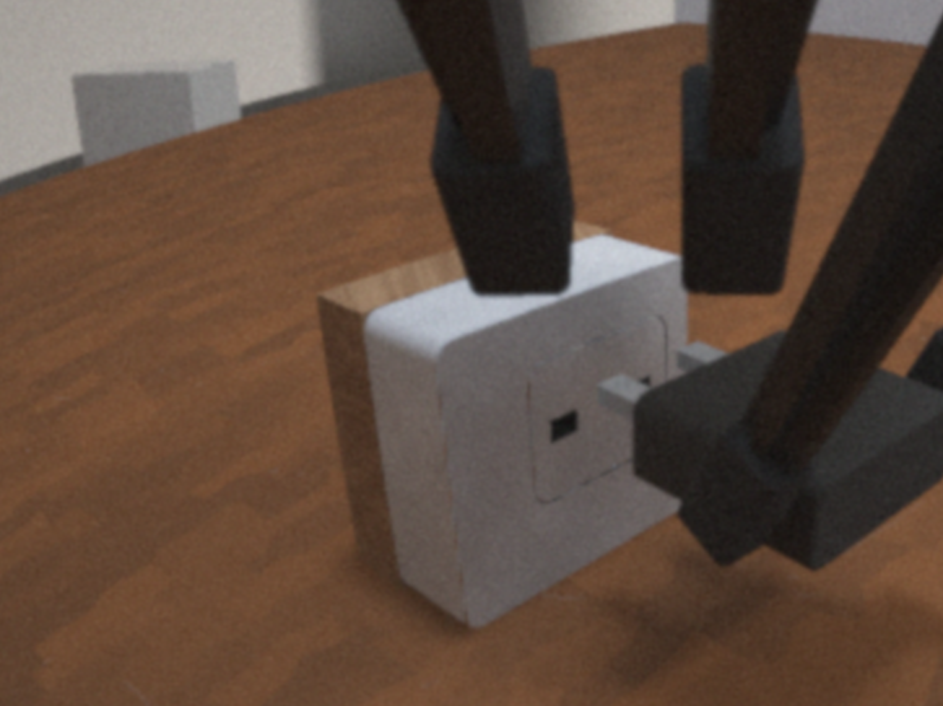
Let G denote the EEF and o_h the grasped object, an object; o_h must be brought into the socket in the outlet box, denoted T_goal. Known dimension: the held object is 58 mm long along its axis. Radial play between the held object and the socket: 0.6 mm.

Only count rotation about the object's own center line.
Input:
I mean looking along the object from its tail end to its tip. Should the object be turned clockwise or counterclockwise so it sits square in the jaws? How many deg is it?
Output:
0.1 degrees clockwise
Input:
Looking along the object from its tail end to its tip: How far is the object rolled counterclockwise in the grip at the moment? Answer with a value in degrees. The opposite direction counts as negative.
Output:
0.1
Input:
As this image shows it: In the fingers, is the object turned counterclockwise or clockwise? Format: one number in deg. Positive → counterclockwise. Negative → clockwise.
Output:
0.1
